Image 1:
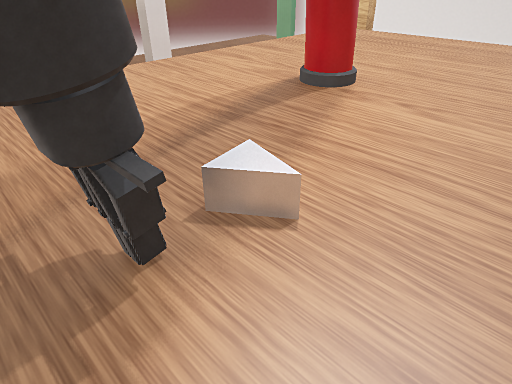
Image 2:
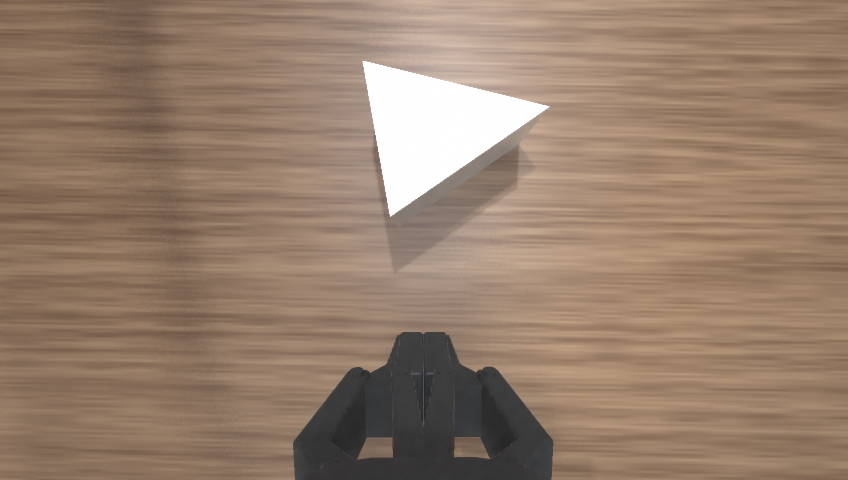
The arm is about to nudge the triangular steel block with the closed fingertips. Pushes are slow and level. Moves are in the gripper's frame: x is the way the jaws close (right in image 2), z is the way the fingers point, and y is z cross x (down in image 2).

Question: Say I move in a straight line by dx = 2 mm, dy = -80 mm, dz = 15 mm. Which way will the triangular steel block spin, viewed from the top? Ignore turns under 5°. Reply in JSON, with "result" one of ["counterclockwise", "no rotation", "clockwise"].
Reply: {"result": "clockwise"}
